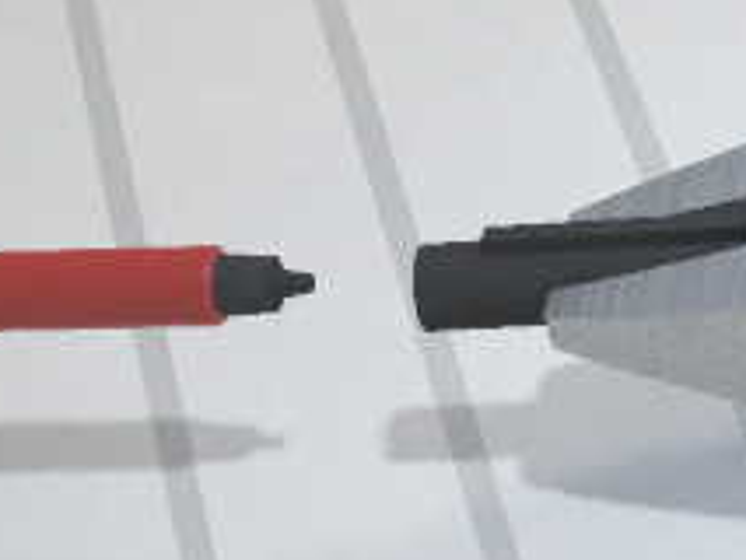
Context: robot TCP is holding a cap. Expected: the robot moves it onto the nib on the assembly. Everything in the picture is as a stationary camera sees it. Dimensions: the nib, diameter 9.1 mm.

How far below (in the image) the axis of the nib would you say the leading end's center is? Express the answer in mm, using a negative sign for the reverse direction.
1.1
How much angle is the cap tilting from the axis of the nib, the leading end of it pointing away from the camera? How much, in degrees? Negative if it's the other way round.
-2
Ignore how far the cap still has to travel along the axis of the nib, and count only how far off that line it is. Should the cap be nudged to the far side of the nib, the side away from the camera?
No
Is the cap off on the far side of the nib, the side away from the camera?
Yes
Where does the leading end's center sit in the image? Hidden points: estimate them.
(423, 288)
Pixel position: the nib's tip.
(312, 283)
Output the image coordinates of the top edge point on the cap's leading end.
(420, 243)
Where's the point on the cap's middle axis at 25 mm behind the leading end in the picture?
(596, 278)
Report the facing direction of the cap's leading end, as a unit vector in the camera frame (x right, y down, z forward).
[-0.99, 0.06, 0.12]
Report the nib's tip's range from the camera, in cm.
62.3 cm
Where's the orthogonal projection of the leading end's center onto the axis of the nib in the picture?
(417, 280)
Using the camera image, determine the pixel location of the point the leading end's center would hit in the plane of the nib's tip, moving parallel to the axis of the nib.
(318, 290)
